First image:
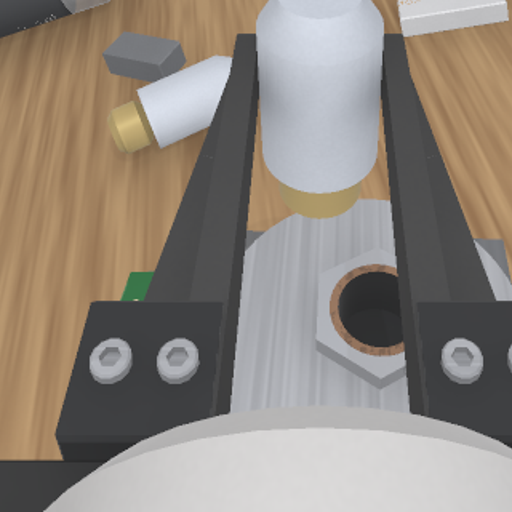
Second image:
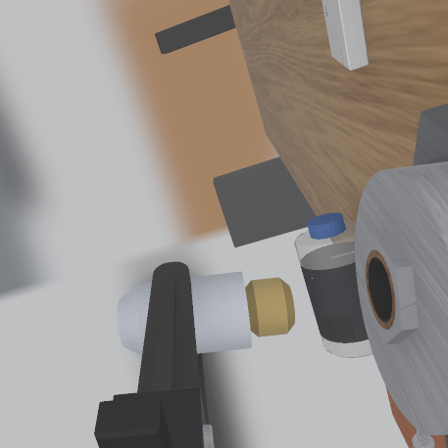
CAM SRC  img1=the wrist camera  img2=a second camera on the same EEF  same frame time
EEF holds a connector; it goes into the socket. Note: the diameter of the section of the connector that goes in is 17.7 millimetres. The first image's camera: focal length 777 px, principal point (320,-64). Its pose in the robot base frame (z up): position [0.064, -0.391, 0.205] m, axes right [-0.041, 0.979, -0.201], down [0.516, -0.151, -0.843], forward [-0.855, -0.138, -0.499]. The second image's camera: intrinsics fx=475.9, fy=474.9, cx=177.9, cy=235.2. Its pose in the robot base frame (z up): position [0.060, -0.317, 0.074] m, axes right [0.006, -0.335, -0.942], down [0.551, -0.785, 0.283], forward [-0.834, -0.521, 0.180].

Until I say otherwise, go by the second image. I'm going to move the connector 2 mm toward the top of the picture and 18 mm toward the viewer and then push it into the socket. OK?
Yes. It's already straight, so go ahead.

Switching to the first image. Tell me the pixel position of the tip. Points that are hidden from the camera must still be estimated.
(320,193)

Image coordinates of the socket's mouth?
(378,307)

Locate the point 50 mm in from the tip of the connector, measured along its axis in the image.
(320,8)

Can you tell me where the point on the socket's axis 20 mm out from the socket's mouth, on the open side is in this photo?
(382,248)

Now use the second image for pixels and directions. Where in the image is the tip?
(291,304)

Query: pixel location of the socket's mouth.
(379,289)

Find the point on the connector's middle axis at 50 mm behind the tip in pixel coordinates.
(133,321)

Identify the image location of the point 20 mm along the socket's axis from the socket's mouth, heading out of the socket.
(305,297)

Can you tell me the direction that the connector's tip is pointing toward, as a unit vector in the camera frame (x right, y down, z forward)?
[0.99, -0.12, -0.07]

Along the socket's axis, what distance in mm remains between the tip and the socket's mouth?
22 mm

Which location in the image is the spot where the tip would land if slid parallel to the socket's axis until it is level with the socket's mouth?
(361,296)

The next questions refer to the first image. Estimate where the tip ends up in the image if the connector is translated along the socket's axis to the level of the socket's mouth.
(320,256)

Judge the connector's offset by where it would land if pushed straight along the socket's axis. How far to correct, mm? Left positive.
-14 mm

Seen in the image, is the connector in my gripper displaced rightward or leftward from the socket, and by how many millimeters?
Leftward, 14 mm
